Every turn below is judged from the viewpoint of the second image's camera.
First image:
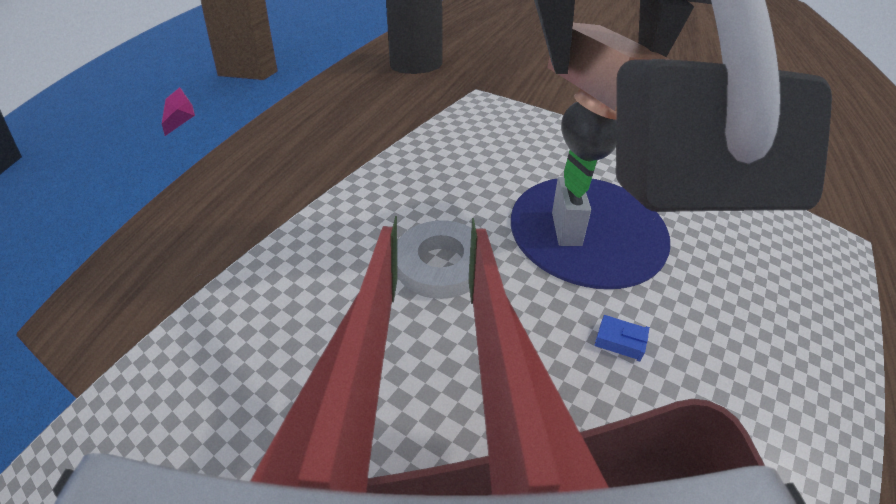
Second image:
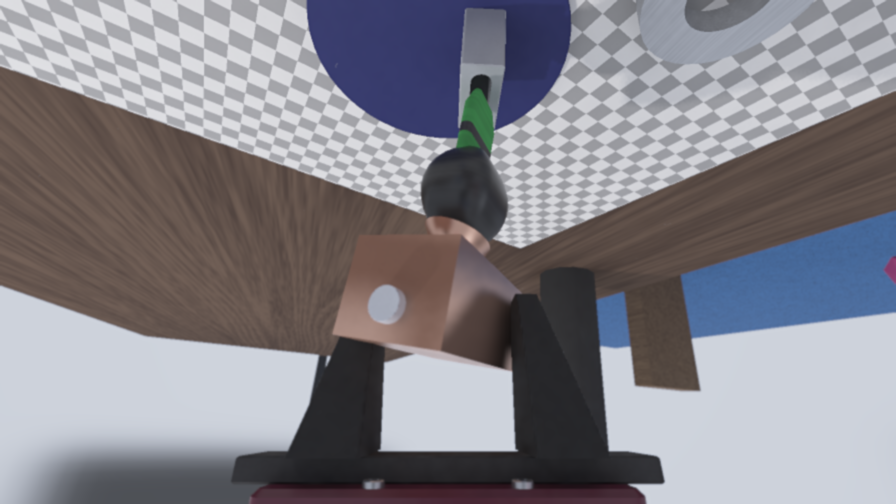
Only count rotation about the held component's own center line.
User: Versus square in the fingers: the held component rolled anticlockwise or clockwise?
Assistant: anticlockwise
